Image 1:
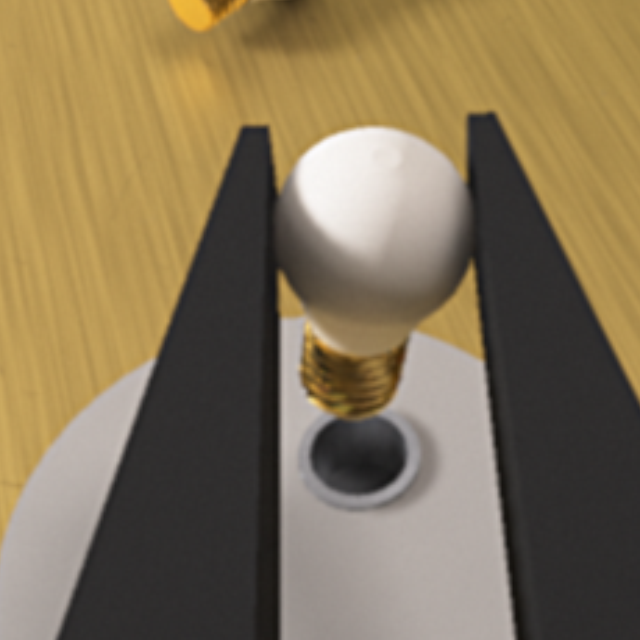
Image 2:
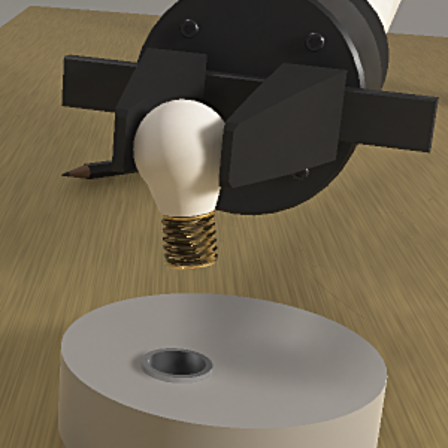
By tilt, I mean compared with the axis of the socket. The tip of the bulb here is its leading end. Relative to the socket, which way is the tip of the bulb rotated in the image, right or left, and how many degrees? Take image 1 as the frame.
Left, 9 degrees

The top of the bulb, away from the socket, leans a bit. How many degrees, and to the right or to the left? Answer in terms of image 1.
9° to the right

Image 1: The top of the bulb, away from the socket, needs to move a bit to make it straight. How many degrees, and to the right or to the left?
9° to the left

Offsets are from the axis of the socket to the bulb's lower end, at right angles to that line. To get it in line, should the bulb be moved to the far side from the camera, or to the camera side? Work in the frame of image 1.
To the far side from the camera, 4.9 mm.

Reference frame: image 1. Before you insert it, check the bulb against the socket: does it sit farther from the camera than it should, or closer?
Closer

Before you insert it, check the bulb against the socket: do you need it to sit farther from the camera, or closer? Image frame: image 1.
Farther
